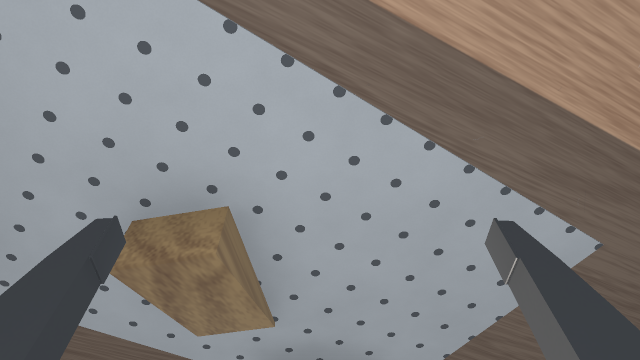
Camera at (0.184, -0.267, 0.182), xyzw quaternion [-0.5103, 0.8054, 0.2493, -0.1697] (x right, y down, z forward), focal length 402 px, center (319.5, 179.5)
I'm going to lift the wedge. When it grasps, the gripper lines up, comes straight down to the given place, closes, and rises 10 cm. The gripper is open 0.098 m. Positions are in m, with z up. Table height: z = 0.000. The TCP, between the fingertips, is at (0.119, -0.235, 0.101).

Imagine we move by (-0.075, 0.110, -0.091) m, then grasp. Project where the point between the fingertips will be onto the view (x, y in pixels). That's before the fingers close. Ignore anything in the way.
(200, 270)

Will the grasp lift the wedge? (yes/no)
yes

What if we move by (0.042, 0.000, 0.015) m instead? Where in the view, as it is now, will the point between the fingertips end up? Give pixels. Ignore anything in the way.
(207, 131)

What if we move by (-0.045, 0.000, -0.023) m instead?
(361, 269)

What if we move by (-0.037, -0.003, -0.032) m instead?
(358, 234)
